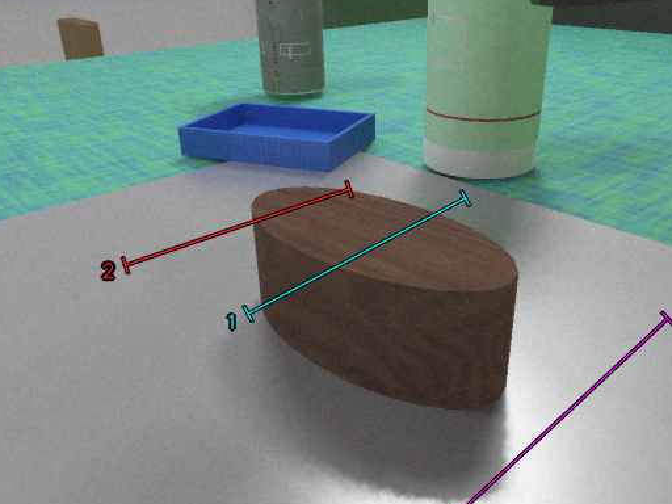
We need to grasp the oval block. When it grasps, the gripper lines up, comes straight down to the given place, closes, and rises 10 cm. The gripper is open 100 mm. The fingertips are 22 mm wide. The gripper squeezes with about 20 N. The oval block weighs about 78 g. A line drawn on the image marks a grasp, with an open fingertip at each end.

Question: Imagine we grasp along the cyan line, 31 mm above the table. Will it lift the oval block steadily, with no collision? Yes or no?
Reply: Yes
